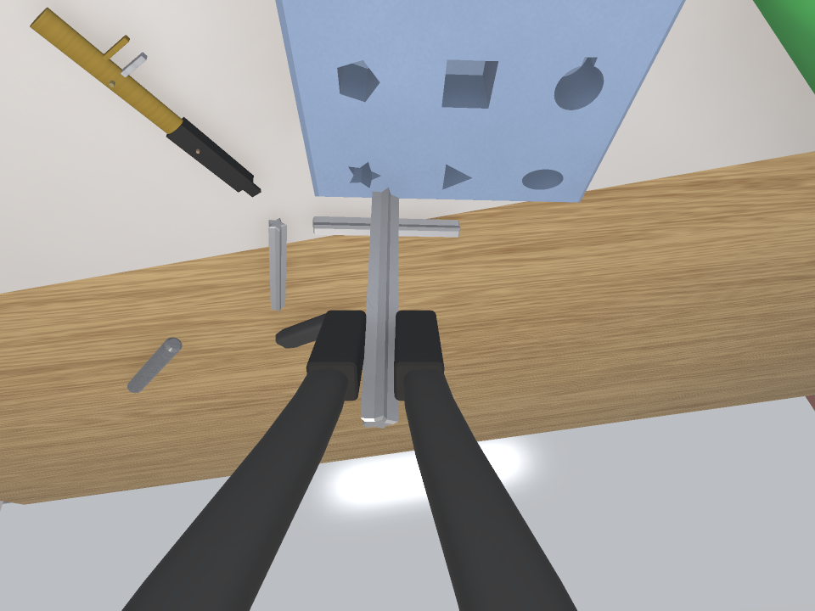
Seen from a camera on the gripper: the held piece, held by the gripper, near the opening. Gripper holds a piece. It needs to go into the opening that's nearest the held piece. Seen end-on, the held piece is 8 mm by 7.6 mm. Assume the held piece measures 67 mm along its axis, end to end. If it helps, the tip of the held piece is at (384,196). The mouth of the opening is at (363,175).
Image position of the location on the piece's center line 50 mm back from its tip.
(380,349)
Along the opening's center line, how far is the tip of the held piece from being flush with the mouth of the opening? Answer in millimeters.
4.6 mm
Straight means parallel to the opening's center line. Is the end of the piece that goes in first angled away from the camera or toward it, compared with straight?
away
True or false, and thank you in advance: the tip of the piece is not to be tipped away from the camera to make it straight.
True
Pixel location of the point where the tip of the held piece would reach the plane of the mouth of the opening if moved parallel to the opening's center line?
(384,185)
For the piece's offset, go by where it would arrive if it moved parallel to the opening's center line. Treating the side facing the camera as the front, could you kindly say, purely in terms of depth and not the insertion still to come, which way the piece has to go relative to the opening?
Toward the front
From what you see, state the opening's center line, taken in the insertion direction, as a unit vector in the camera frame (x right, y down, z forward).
[0.00, -0.85, 0.53]
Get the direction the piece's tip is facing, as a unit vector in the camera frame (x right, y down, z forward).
[-0.01, -0.83, 0.55]
